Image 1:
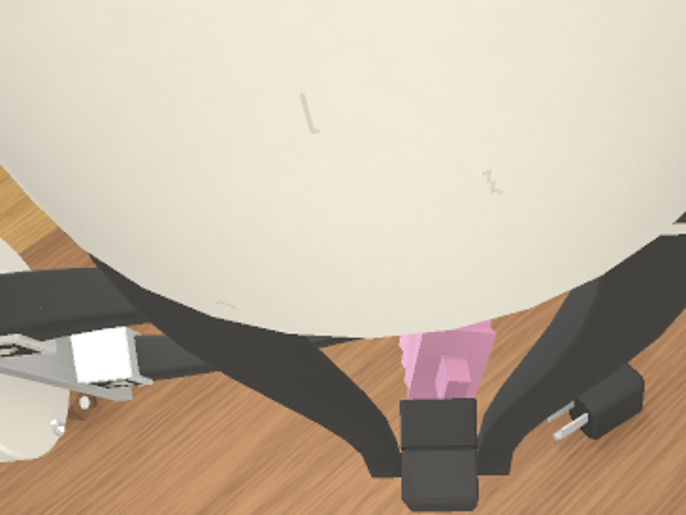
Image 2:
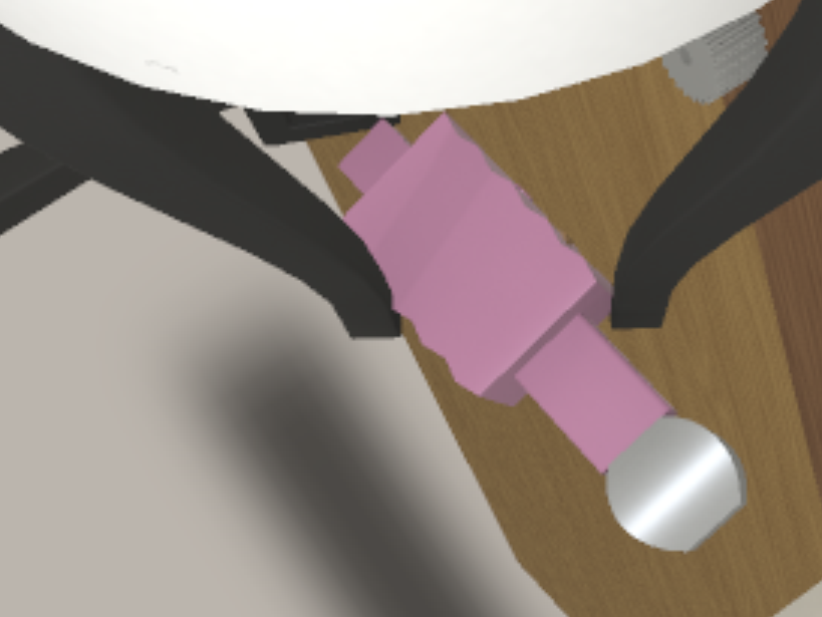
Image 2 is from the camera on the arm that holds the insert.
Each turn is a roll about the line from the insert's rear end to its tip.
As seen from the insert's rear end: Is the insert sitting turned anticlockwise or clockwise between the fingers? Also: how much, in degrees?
18° anticlockwise
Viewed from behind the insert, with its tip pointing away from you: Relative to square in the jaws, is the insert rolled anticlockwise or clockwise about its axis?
anticlockwise
